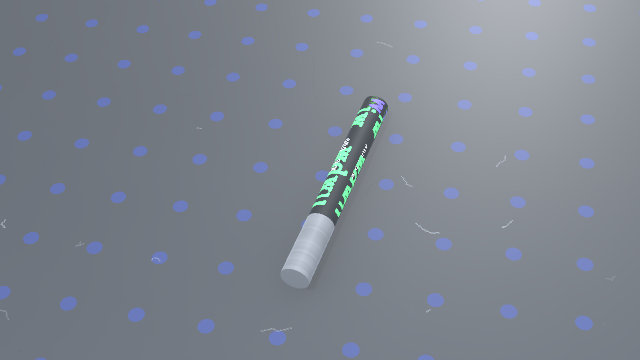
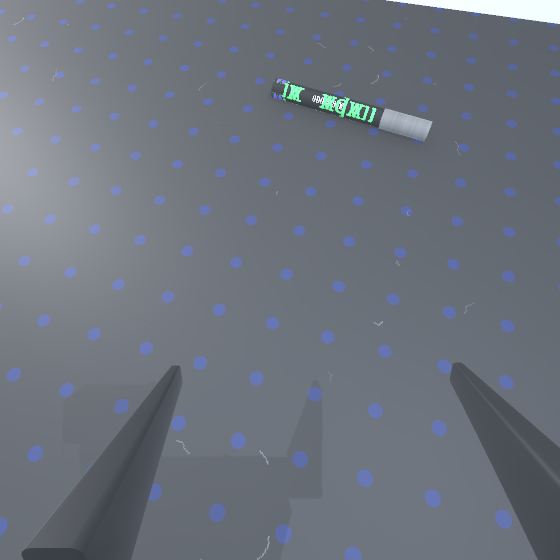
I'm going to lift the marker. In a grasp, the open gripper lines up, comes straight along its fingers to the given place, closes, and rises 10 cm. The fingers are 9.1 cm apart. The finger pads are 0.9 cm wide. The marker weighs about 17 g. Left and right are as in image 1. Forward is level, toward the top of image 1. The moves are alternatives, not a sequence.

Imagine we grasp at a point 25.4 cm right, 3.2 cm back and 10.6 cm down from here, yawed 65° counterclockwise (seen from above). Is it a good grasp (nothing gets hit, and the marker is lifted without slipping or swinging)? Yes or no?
Yes

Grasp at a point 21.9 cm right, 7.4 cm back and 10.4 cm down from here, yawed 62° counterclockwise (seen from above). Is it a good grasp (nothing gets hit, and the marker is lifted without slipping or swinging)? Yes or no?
Yes

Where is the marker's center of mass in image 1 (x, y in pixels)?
[338, 185]

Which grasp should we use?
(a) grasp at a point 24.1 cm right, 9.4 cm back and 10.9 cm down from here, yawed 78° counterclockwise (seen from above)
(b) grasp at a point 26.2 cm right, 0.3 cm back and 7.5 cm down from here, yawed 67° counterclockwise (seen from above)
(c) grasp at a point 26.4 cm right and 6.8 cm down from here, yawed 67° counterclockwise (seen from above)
(a)

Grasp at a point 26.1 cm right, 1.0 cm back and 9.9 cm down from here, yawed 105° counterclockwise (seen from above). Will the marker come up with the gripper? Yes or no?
No

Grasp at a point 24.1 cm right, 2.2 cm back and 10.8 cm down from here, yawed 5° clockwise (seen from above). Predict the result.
A finger hits the marker on the way in.

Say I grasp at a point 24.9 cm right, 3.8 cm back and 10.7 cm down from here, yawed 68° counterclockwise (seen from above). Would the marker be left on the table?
No.

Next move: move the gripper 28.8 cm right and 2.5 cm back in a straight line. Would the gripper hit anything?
No

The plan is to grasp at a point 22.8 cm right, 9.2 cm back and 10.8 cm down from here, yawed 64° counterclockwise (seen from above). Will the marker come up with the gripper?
Yes

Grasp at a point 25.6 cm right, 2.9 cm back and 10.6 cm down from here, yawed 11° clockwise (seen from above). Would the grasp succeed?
No.
